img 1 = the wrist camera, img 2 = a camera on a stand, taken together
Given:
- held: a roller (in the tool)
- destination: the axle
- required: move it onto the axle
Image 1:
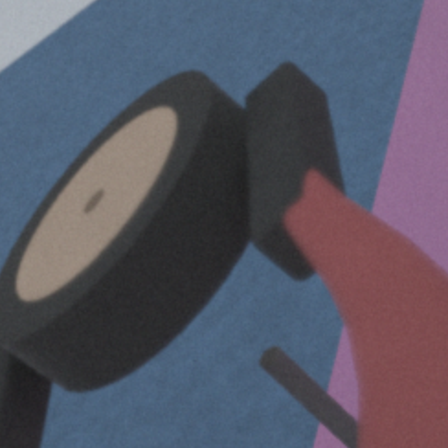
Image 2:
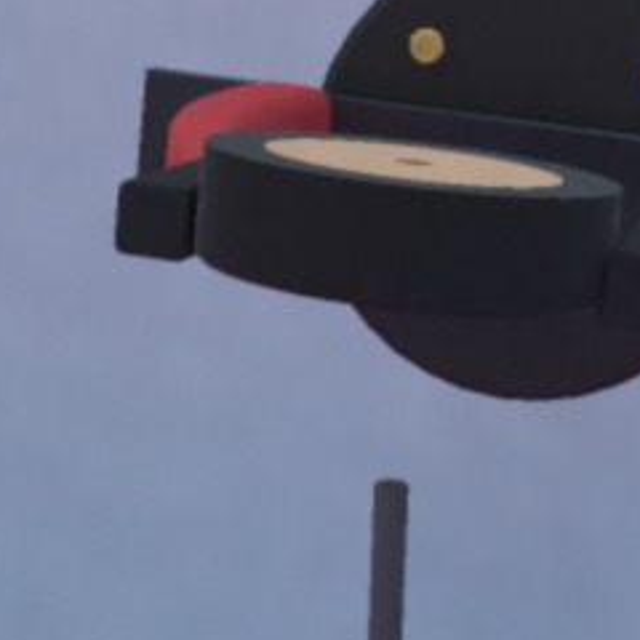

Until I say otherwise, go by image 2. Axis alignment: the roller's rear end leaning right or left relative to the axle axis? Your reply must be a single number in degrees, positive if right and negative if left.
+5
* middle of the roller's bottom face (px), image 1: (162, 255)
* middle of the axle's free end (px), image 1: (268, 355)
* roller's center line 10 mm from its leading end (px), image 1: (108, 212)
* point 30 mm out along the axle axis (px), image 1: (127, 222)
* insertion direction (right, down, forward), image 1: [0.68, 0.65, 0.35]
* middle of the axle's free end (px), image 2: (391, 482)
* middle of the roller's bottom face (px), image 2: (400, 278)
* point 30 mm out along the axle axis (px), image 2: (402, 212)
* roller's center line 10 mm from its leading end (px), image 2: (411, 186)
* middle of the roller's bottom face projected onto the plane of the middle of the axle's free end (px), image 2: (391, 482)
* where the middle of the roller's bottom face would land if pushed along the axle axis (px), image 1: (268, 355)

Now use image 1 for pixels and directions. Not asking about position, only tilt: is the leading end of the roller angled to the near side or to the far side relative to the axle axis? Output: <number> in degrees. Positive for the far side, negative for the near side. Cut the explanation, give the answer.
-1
